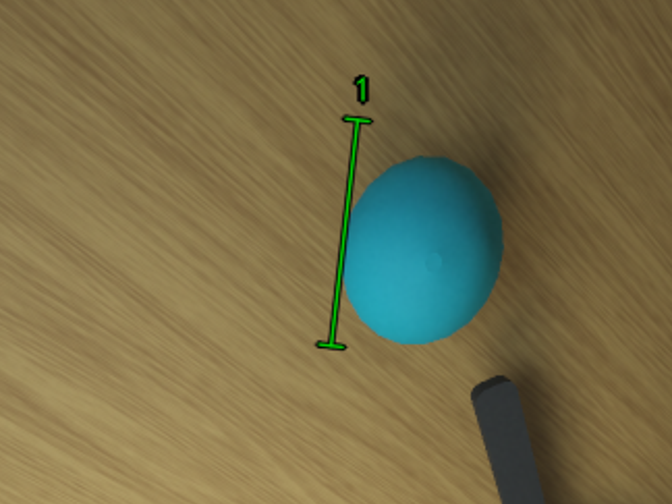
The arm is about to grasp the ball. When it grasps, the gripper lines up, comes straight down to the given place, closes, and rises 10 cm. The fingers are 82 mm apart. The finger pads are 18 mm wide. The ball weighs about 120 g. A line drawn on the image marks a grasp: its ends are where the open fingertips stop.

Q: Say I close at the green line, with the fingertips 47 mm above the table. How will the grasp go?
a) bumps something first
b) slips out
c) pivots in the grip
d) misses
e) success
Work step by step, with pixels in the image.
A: Open fingertips: (331, 345) and (357, 120)
Way in: clear.
The fingers overlap it by 12 mm from their tips.
They meet a corner or a slope.
That's too steep for friction to hold.
Answer: b
